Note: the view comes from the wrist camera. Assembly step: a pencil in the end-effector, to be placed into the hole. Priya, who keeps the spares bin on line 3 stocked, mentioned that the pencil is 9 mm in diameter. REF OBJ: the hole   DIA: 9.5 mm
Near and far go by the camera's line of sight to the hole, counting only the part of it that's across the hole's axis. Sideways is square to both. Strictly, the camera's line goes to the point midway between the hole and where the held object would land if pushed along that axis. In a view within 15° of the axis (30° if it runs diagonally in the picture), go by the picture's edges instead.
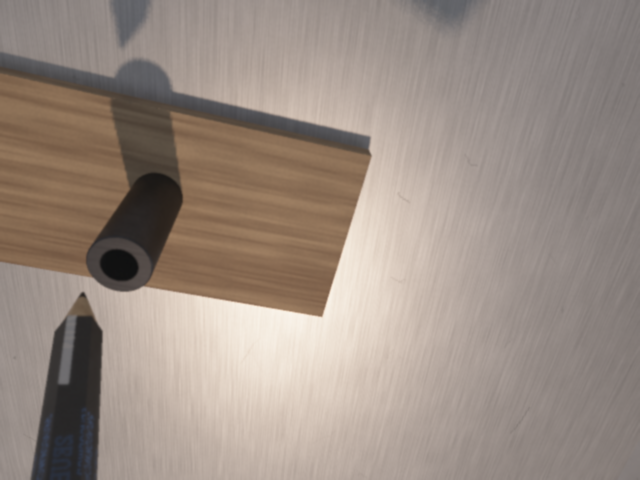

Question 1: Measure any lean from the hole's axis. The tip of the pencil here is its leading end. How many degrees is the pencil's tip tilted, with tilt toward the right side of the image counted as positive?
-14°
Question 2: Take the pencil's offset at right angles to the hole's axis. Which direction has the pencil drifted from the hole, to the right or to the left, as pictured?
It has drifted to the left.
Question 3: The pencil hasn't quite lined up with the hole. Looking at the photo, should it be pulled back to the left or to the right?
It should be pulled back to the right.
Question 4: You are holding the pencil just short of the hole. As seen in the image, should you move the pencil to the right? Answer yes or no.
Yes
